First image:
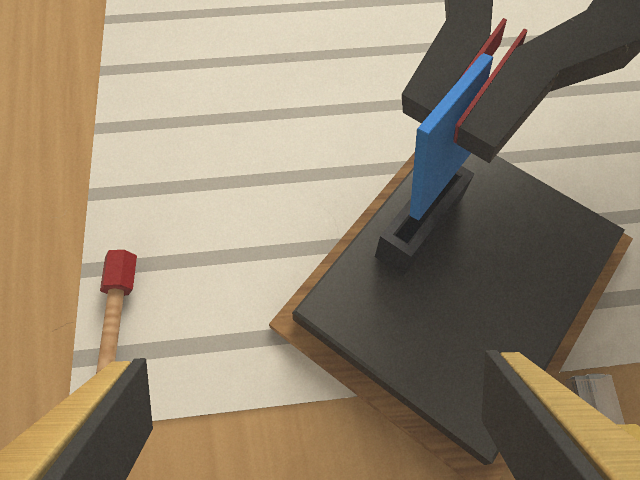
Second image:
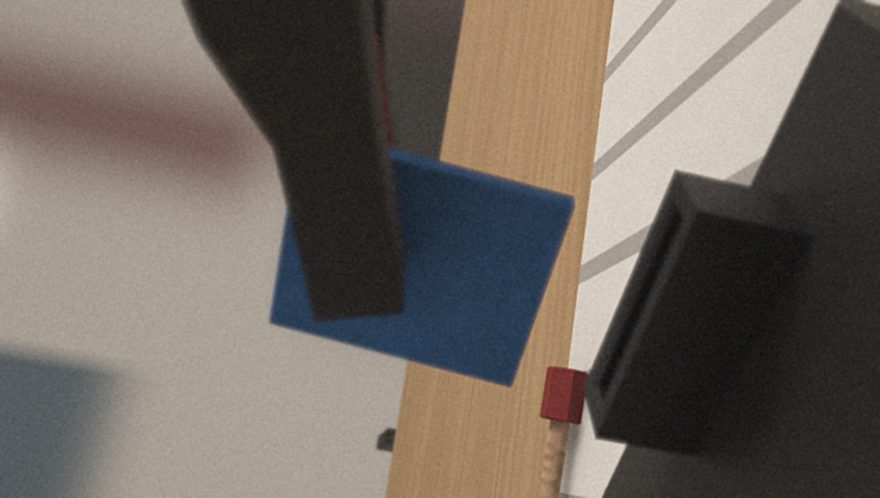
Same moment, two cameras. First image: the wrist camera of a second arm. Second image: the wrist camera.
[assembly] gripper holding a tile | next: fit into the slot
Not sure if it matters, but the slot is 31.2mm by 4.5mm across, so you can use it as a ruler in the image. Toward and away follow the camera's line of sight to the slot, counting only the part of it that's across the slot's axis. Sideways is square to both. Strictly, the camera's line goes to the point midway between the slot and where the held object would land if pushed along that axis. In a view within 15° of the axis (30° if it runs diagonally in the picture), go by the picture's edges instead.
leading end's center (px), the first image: x=441, y=183
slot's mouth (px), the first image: x=428, y=203
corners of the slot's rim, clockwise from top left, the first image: x=448, y=167, x=460, y=175, x=407, y=242, x=395, y=234
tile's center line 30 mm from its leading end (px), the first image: x=453, y=108
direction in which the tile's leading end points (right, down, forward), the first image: [0.10, 0.51, 0.86]
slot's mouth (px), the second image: x=633, y=309
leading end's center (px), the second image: x=541, y=297
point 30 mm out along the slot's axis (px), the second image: x=420, y=266
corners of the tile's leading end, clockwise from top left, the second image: x=574, y=196, x=575, y=206, x=511, y=388, x=512, y=375
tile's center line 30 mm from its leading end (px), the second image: x=325, y=239
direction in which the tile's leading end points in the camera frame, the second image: [0.97, 0.26, 0.00]
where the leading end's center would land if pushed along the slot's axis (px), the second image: x=635, y=315
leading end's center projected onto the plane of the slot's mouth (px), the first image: x=432, y=206
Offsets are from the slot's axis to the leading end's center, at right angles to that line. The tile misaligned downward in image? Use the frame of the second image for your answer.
Yes
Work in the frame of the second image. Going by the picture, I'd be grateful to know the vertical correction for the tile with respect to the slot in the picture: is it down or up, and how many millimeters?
Up, 0.8 mm
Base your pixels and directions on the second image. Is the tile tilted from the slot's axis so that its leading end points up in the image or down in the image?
down
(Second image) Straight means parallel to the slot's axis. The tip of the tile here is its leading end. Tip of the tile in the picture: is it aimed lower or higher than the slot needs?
lower
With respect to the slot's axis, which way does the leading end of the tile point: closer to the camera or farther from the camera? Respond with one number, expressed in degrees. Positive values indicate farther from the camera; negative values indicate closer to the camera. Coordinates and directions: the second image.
-7
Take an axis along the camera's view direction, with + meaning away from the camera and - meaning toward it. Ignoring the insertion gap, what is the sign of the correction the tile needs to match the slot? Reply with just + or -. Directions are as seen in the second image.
+
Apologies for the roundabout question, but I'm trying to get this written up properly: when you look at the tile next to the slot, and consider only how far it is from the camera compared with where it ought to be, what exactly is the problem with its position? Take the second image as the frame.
It's too close to the camera
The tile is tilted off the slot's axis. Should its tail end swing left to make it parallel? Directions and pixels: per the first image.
no
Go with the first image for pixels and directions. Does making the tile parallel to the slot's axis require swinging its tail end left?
no
